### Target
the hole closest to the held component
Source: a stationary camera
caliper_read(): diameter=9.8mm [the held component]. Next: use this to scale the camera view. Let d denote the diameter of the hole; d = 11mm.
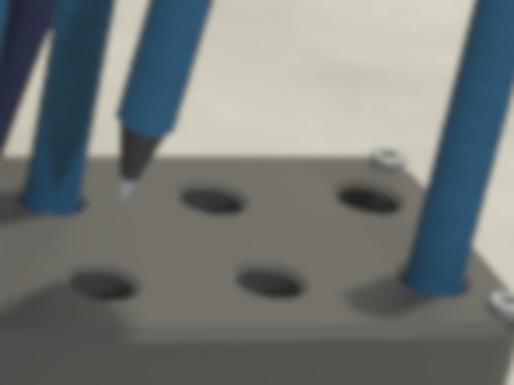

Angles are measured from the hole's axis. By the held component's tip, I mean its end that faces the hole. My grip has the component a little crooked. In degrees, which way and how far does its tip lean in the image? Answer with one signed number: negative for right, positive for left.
5°
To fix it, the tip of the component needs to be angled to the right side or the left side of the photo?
It needs to be angled to the right side.
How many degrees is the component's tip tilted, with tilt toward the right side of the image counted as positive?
-5°
